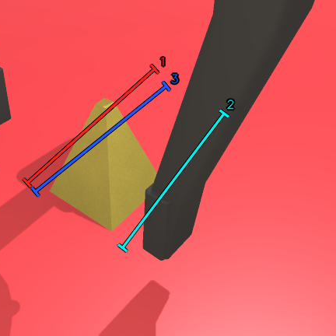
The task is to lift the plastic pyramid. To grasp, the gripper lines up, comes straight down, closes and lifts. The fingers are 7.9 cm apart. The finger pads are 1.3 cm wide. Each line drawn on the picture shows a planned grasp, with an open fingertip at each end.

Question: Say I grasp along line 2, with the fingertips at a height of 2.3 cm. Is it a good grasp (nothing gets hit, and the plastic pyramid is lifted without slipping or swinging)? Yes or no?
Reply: No
